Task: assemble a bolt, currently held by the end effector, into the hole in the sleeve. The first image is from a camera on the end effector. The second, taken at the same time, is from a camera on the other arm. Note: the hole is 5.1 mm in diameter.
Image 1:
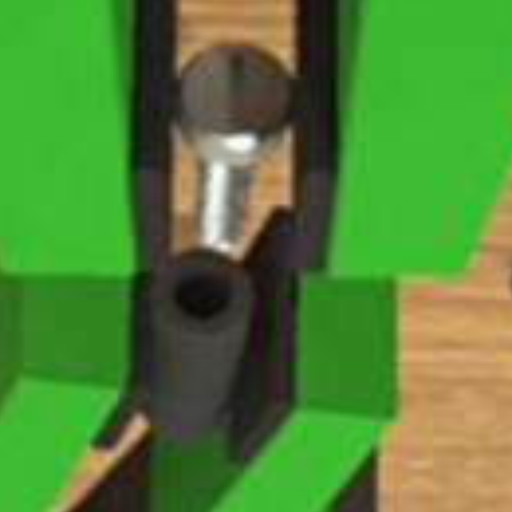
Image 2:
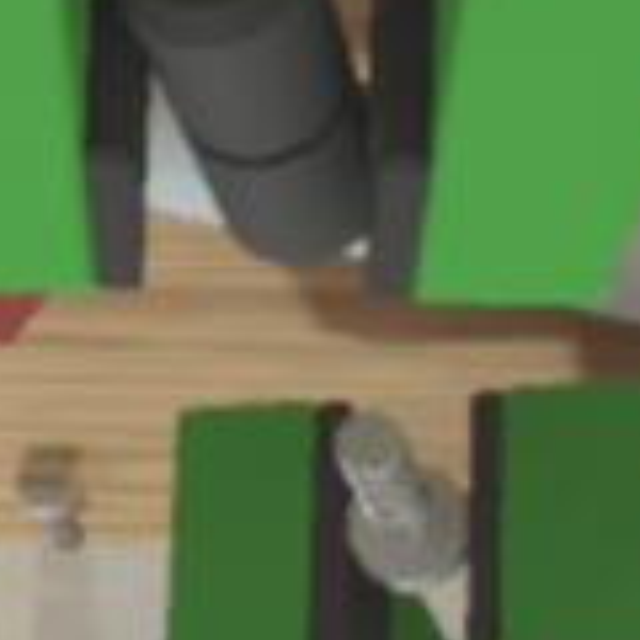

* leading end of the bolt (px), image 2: (369, 442)
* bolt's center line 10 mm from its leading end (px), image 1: (227, 156)
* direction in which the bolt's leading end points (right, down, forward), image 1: [-0.01, 0.27, 0.96]
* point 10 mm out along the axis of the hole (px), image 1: (211, 237)
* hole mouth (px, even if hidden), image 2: (302, 187)
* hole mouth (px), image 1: (202, 291)
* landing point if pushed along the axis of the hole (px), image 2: (306, 290)

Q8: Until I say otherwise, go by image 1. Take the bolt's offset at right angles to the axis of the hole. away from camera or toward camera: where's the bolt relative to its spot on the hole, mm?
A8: toward camera, 5 mm

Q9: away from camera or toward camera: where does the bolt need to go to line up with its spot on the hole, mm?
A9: away from camera, 5 mm
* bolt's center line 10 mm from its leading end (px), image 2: (395, 494)
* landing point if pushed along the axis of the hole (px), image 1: (197, 351)
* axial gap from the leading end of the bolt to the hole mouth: 23 mm
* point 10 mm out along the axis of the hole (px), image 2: (332, 265)
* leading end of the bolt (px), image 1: (219, 225)

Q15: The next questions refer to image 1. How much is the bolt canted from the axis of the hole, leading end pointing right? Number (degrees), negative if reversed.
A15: 1

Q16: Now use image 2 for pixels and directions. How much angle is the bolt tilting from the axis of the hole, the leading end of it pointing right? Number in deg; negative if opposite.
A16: -1

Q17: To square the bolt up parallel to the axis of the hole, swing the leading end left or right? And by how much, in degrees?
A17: 1° right
